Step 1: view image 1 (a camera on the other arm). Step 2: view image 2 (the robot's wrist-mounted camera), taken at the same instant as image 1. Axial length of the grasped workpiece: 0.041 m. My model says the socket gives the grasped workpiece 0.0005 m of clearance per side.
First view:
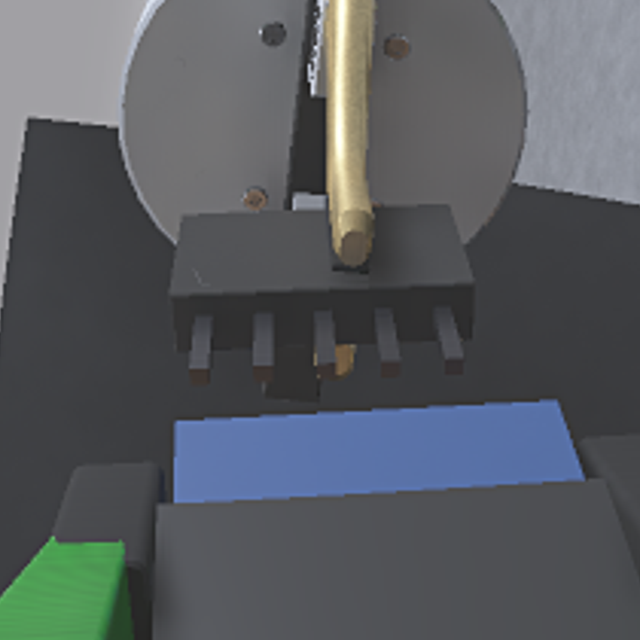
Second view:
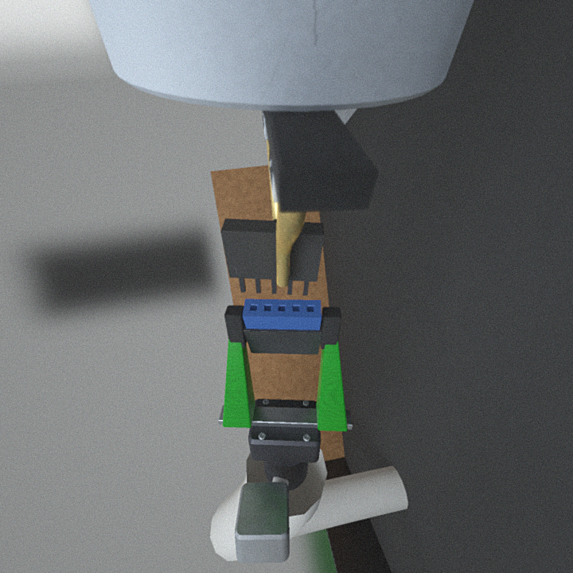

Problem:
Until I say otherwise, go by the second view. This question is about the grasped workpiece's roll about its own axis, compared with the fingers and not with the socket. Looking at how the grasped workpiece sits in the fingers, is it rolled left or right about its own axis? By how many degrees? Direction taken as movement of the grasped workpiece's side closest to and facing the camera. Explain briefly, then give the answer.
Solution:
Across its leading end, its midline runs from (241, 290) to (307, 293)
Square in the fingers, that would run from (240, 294) to (307, 290)
So it's rolled about 9° left
Answer: 9° left

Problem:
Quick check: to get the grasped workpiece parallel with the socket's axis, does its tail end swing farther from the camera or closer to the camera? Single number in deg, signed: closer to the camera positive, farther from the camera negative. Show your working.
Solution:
If it were straight, the grasped workpiece would be seen about 35° from end-on
It's seen about 41° from end-on
Its tail end leans 41 - 35 = 6° farther from the camera, so its leading end points closer to the camera
Answer: 6

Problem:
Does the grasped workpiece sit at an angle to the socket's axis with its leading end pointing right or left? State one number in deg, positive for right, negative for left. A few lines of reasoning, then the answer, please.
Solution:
Leading end at (274, 292)
30 mm back along its center line: (273, 247)
If it were straight, that would be at (270, 252)
The difference has a component of 3.8 px right
At about 2.32 px/mm, that's 3.8 / 2.32 = 1.6 mm
Its tail end leans asin(1.6 / 30) = 3° that way, so its leading end points left
Answer: -3
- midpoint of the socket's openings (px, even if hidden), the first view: (368, 449)
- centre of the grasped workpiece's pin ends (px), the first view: (327, 371)
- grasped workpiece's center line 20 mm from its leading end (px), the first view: (321, 296)
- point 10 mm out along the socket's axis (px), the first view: (359, 395)
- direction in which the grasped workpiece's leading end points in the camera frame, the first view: [-0.02, 0.55, -0.83]
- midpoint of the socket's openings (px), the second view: (282, 308)
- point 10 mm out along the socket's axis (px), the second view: (281, 298)
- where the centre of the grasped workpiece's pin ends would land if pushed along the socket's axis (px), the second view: (275, 307)
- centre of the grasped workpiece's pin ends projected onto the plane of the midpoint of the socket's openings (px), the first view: (337, 451)
